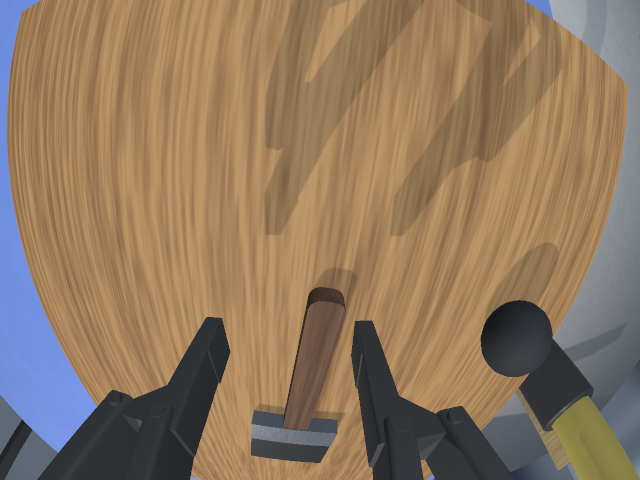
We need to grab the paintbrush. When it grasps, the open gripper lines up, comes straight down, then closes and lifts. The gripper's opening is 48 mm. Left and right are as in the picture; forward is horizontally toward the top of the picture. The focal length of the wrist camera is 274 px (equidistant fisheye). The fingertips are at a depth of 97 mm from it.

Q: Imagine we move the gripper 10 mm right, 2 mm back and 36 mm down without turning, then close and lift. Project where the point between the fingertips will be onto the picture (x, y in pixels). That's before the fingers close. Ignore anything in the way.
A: [315, 290]

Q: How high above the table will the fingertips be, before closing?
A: 3 mm

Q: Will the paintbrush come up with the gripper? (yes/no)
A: yes
